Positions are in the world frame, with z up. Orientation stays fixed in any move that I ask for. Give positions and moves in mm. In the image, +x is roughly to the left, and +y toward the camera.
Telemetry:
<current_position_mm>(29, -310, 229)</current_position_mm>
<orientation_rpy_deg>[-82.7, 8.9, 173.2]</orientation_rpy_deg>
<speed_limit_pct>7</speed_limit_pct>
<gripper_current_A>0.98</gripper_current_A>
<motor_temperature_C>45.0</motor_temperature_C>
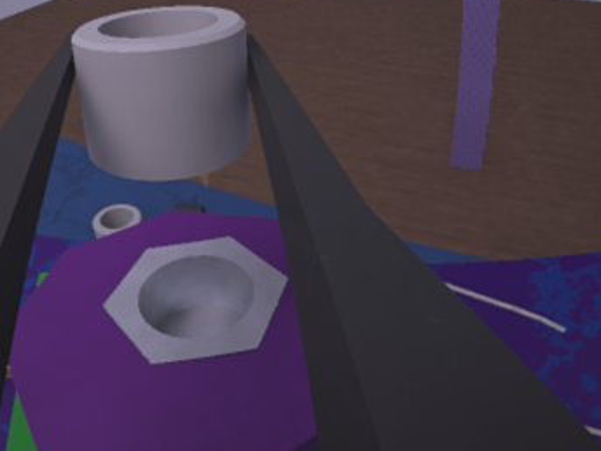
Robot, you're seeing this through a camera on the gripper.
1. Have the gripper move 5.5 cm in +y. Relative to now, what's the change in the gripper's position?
(0, 55, 0)

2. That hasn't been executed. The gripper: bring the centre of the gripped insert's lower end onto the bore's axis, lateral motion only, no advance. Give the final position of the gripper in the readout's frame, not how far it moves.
(28, -325, 229)

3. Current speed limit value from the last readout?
7%
